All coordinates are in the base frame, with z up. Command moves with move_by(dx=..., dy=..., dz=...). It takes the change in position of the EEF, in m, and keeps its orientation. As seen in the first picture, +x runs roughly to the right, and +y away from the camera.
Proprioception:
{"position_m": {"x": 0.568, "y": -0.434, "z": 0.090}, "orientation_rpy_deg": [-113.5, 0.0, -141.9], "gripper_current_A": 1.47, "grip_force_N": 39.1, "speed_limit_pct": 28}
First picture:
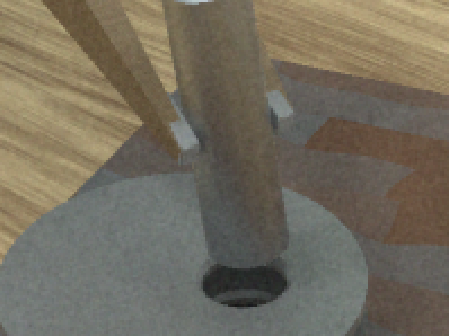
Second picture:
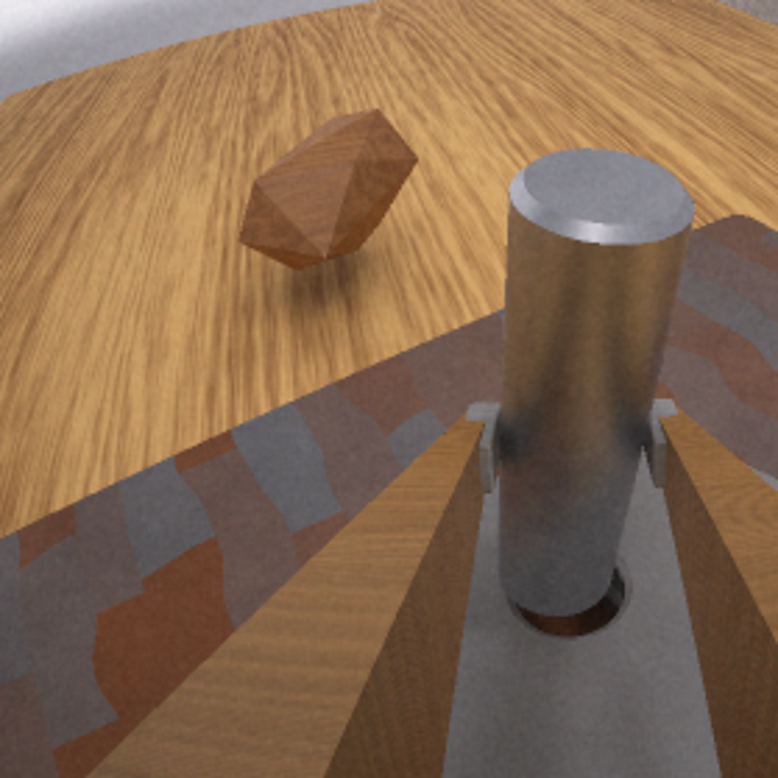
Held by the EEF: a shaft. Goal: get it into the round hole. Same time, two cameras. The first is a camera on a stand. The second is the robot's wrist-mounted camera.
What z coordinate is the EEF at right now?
0.090

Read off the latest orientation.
[-113.5, 0.0, -141.9]

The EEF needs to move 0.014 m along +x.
move_by(dx=0.014, dy=0.000, dz=0.000)
